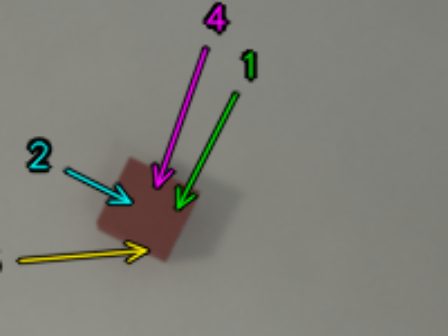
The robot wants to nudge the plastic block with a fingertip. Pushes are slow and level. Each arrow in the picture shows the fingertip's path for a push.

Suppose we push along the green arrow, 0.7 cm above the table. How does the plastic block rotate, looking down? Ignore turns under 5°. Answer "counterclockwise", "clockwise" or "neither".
clockwise
